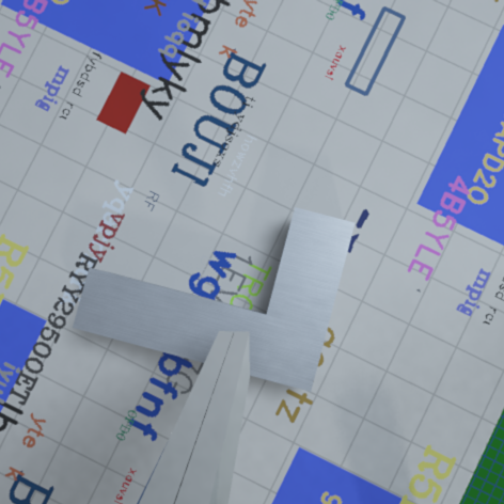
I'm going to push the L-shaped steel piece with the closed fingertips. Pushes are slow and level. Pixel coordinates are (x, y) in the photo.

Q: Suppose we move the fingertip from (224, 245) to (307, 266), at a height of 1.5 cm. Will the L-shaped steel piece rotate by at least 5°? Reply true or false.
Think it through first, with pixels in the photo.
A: In the photo, it goes mostly right.
The center of mass is at (236, 310).
The push's line passes above the center of mass.
Pushing right, above the center of mass, turns it clockwise.
Answer: true
